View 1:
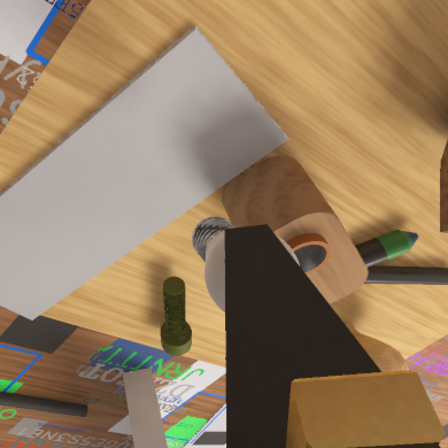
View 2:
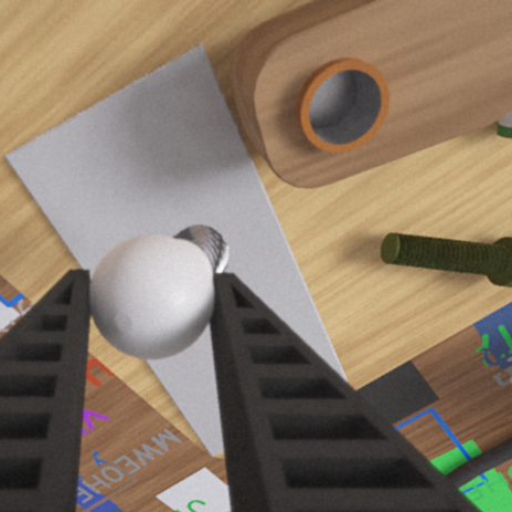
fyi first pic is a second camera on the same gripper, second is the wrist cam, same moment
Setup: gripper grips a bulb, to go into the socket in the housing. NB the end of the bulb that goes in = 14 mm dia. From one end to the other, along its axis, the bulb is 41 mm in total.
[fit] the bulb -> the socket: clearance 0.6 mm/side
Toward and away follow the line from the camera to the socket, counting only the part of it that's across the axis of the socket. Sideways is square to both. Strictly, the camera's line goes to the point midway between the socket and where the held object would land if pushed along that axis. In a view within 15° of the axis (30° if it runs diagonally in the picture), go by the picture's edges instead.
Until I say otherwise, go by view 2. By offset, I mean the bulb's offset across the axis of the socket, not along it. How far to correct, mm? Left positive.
-29 mm
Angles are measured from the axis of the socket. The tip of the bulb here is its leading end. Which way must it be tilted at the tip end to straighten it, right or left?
left
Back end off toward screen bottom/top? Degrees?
Toward screen top, 7.8°
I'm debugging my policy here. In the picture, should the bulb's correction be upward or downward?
Upward
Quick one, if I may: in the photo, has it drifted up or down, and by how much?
Down, 31 mm
